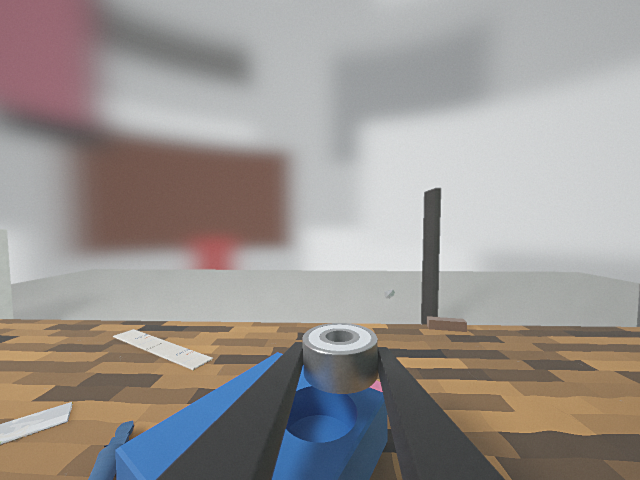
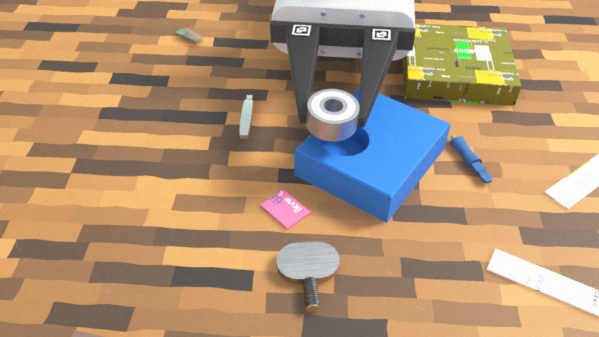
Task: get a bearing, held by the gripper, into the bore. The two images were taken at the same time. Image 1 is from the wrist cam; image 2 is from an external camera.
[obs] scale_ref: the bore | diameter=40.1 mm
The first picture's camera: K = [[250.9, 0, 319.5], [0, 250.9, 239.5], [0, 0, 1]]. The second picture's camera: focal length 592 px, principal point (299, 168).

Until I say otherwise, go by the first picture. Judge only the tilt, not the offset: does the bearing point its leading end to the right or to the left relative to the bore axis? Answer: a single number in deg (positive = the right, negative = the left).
2
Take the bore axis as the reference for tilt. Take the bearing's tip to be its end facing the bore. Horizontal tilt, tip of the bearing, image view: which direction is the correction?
Left
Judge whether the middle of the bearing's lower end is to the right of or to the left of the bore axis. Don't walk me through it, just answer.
right
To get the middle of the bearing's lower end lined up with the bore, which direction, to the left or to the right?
left
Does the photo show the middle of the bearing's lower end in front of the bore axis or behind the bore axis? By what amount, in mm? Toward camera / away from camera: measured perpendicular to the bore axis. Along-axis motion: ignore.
behind, 4.3 mm
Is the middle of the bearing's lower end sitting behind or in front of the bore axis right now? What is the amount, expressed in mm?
behind, 4.3 mm
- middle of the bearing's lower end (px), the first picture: (340, 370)
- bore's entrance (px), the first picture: (318, 409)
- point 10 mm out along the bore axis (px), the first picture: (318, 391)
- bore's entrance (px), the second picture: (344, 138)
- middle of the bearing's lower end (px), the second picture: (331, 123)
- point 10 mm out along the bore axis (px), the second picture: (345, 129)
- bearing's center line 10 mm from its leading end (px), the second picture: (332, 114)
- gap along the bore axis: 19.1 mm
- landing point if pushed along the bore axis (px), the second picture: (330, 141)
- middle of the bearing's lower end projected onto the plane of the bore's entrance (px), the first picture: (340, 404)
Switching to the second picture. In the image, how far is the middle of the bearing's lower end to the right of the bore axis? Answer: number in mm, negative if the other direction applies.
-11.2
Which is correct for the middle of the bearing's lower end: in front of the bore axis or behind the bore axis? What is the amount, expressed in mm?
in front, 4.6 mm
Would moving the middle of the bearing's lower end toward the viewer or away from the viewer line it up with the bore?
away
